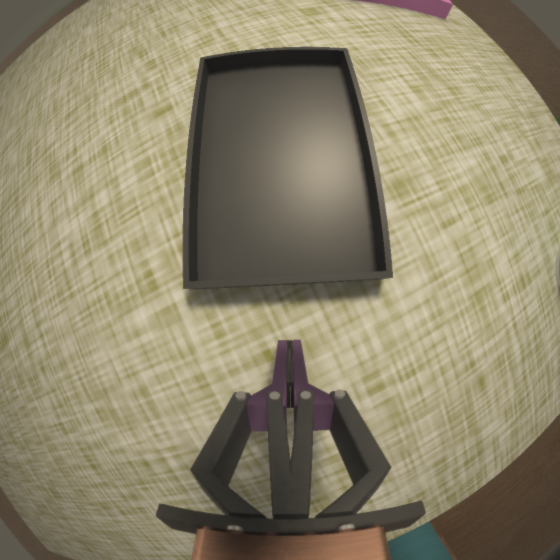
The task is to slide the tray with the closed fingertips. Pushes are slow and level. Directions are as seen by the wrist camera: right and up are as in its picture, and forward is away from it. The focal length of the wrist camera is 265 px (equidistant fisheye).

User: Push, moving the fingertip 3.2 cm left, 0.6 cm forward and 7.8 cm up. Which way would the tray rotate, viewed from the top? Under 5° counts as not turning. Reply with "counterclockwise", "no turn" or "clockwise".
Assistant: clockwise

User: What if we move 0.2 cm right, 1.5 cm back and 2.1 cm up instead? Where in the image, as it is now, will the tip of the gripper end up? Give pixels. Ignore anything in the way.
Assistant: (293, 323)

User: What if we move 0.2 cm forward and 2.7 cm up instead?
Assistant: (289, 309)
